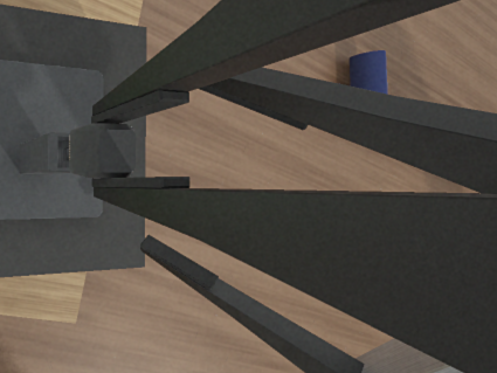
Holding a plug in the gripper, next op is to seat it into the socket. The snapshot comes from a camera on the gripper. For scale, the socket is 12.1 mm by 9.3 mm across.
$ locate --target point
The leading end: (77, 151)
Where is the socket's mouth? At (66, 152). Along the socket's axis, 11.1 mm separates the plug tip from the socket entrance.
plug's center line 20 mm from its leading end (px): (93, 151)
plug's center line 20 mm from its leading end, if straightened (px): (101, 146)
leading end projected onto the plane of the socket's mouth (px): (67, 153)

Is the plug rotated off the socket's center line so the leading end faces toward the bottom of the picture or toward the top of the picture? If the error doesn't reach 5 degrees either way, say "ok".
ok

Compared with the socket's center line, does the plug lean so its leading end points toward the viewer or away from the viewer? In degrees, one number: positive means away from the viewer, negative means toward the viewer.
7.9

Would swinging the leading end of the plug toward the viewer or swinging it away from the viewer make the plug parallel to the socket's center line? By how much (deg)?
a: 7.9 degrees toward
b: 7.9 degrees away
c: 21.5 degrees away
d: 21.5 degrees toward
a
